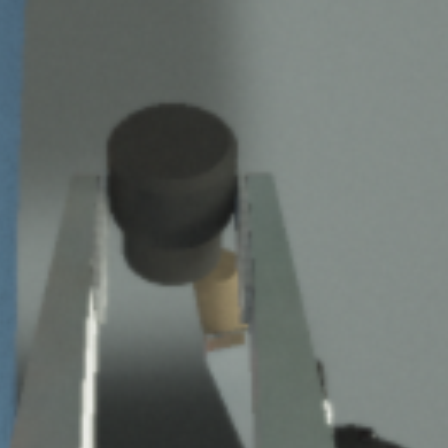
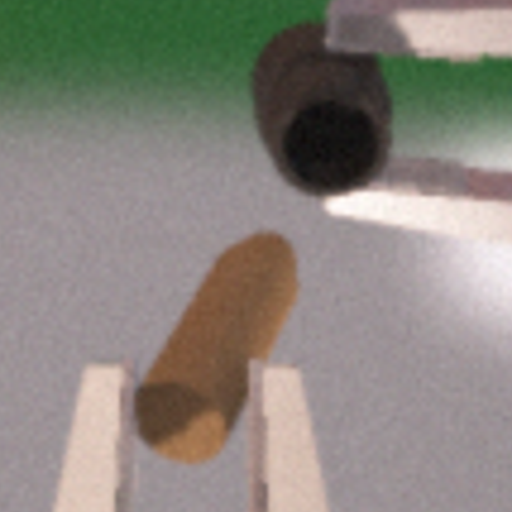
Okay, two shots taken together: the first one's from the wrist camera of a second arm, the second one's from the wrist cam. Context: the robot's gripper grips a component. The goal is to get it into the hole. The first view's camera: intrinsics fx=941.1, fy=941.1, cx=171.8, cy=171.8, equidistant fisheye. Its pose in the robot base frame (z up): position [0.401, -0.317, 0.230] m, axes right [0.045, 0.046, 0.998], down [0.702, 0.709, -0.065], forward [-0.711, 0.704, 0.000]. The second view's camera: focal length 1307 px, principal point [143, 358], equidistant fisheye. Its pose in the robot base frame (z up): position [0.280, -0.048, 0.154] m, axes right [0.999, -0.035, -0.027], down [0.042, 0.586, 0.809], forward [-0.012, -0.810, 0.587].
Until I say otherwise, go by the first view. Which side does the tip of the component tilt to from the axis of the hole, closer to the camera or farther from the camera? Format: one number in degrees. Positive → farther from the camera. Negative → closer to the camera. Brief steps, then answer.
Tip at [220, 264]
30 mm back along its center line: [224, 314]
If it were straight, that would be at [214, 358]
The difference has a component of 39.2 px farther from the camera
At about 3.93 px/mm, that's 39.2 / 3.93 = 10.0 mm
Its tail end leans asin(10.0 / 30) = 19° that way, so its tip points closer to the camera
Answer: -19
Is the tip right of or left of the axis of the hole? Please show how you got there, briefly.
Tip at [220, 264], hole at [172, 248]
Gap along the axis ≈ 14.3 mm
Pushed straight in, it lands at [223, 210]
Its miss has a component of 49.7 px right
Scale that way ≈ 6.06 px/mm
Offset = 49.7 / 6.06 = 8.2 mm
Answer: right
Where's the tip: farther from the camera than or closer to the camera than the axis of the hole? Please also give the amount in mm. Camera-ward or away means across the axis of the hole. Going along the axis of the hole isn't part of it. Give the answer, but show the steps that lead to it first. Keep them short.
The first view: tip at [220, 264], hole at [172, 248]
The second view: tip at [270, 253], hole at [331, 144]
Let g be the gap along the axis, d the offset away from the first view's camera, and s the offset to the right in the first view
s ≈ 8.2 mm
In the first view it looks 2.9 mm out along the axis: 0.65 g - 0.76 d + 0.03 s = 2.9
In the second view it looks -10.4 mm across the axis (right is positive): -0.98 d - 0.21 s = -10.4
Solving: g = 14.4 mm, d = 8.9 mm
Answer: farther, 8.9 mm
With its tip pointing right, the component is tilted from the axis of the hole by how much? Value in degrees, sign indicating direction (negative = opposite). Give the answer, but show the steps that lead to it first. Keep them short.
Tip at [220, 264]
30 mm back along its center line: [224, 314]
If it were straight, that would be at [214, 358]
The difference has a component of 9.6 px right
At about 4.84 px/mm, that's 9.6 / 4.84 = 2.0 mm
Its tail end leans asin(2.0 / 30) = 4° that way, so its tip points left
Answer: -4
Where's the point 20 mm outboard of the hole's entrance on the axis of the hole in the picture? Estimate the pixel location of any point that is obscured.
[172, 321]
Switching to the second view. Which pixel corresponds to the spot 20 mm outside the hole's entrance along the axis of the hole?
[347, 213]
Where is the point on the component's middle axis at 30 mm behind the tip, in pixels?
[189, 400]
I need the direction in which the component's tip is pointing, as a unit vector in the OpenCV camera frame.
[0.36, -0.58, 0.73]
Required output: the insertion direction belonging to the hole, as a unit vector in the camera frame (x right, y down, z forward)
[0.03, -0.55, 0.84]
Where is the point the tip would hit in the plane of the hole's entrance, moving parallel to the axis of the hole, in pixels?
[265, 202]
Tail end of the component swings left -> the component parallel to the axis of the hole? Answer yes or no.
no
